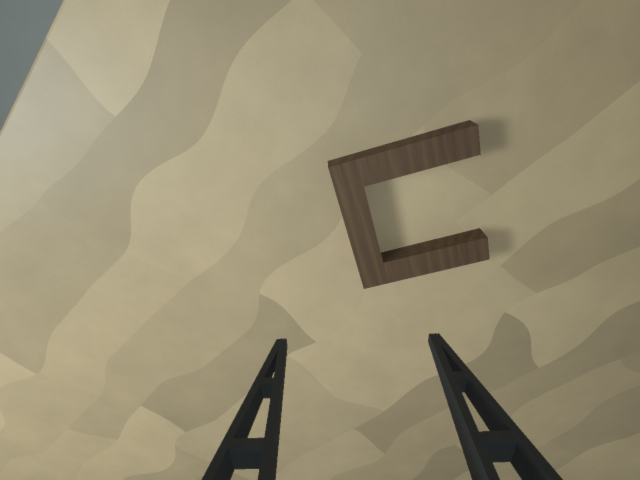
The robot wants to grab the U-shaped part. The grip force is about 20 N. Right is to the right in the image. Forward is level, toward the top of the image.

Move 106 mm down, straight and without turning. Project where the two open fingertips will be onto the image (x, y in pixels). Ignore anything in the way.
[299, 225] and [386, 221]

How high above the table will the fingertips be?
-9 mm

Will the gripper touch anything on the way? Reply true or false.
true

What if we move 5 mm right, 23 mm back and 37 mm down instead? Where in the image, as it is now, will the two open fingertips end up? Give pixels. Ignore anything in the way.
[304, 324] and [413, 320]

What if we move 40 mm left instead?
[189, 342] and [329, 337]

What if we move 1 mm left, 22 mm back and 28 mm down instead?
[291, 332] and [405, 328]

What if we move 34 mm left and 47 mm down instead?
[229, 275] and [339, 271]

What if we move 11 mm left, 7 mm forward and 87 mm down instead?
[280, 229] and [374, 225]

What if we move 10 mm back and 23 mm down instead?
[291, 321] and [412, 317]

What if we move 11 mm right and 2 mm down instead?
[314, 339] and [454, 334]
